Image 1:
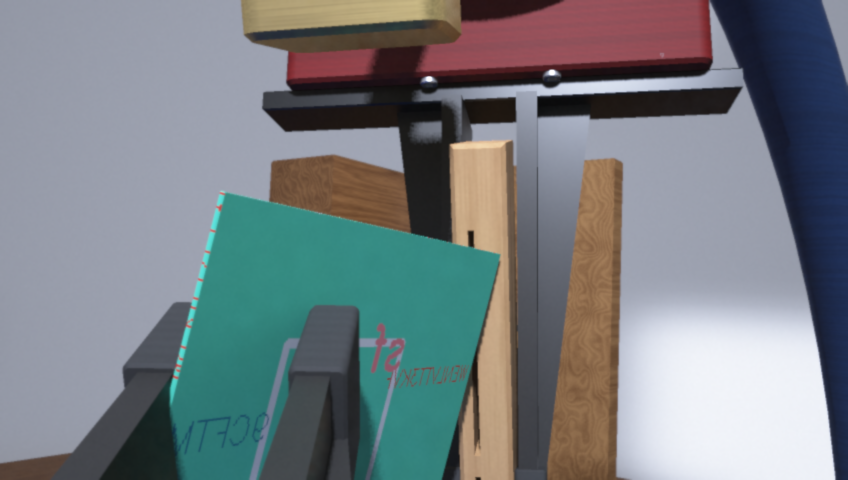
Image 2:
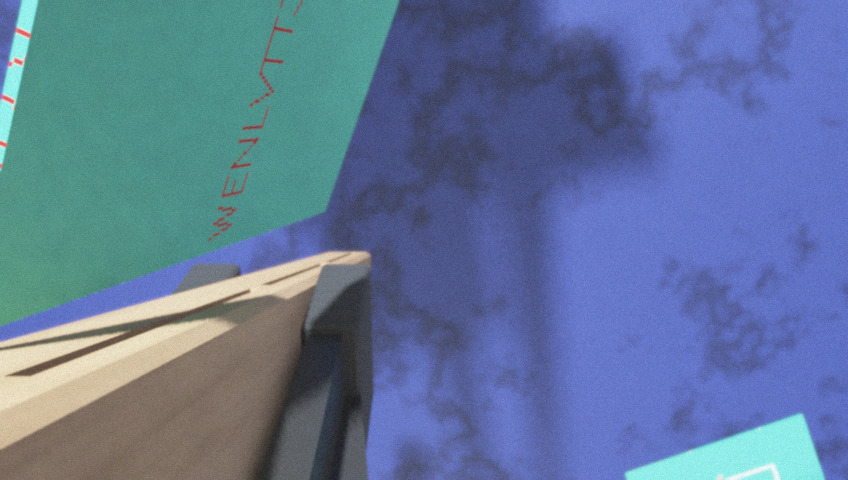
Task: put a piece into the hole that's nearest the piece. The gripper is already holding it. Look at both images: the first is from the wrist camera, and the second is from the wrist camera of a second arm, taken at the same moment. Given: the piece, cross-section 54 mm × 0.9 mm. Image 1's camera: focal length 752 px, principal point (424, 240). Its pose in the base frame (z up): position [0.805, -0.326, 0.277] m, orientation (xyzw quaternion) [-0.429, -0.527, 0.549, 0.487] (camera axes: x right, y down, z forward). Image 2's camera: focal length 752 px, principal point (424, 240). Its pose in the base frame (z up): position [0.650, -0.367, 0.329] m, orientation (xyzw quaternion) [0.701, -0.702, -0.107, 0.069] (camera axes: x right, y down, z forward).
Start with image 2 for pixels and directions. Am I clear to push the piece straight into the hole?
Not yet. Swing the piece's back end 15 degrees left and 21 degrees farther from the camera, pivoting on its tip. Roll it 14 degrees counterclockwise, as seen from its back end. Move the piece 1.8 mm left and 3.4 mm closer to the camera. Then guide it straight in.
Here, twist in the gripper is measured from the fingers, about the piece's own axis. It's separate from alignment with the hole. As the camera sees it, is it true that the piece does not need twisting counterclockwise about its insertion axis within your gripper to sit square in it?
No
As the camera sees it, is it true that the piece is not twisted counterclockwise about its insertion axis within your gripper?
Yes
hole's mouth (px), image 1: (474, 345)
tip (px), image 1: (469, 368)
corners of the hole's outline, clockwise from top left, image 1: (467, 234), (473, 234), (480, 452), (474, 452)
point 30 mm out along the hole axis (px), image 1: (459, 388)
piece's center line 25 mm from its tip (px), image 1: (412, 372)
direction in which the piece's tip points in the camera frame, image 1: [0.50, 0.11, 0.86]
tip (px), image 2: (205, 252)
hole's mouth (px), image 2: (185, 314)
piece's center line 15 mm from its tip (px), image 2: (251, 101)
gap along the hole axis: 5.4 mm
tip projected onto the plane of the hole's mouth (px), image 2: (205, 309)
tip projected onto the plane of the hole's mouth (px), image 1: (471, 361)
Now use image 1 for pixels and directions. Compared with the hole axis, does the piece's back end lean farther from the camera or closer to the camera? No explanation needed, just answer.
closer
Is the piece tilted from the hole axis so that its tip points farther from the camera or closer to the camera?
farther
